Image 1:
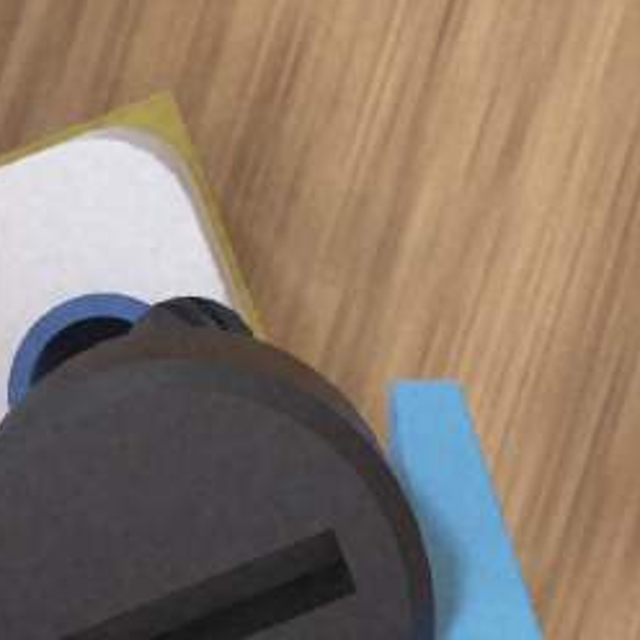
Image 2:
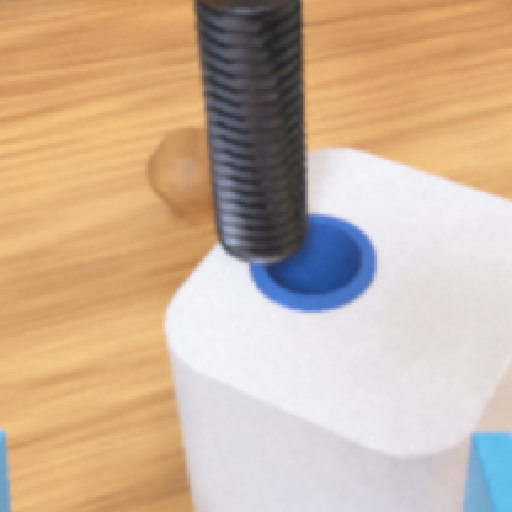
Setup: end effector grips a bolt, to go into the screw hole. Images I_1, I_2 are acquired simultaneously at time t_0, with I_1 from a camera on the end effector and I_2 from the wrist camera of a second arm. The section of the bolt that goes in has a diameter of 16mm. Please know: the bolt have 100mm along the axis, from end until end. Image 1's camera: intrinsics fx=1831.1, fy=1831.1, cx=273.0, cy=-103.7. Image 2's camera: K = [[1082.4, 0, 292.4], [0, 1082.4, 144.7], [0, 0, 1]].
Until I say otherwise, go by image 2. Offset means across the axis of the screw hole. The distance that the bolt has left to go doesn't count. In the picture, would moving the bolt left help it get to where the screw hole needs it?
No
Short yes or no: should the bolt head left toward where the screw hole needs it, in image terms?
No
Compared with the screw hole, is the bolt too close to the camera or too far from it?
Too far
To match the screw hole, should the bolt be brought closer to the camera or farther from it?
Closer
